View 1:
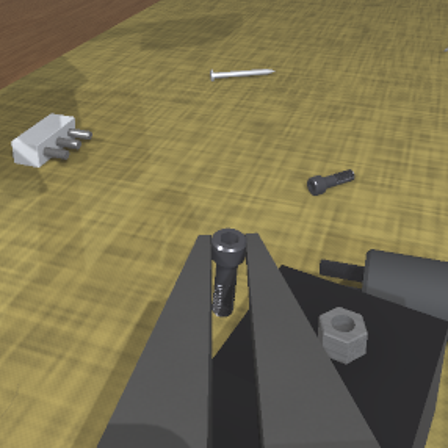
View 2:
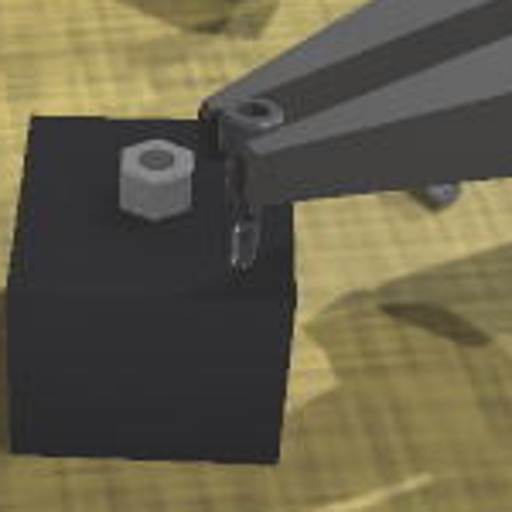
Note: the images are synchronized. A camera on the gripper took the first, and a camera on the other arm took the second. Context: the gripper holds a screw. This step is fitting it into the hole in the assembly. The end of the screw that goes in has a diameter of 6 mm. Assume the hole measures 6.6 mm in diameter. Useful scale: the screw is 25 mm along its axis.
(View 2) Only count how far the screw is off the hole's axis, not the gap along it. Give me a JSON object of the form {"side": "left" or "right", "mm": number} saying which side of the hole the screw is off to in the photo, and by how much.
{"side": "right", "mm": 13.9}
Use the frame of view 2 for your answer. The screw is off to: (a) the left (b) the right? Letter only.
b
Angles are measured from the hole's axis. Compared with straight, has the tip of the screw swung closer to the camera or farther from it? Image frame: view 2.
closer
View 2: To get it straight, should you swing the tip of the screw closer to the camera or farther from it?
farther
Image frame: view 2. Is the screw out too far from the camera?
No
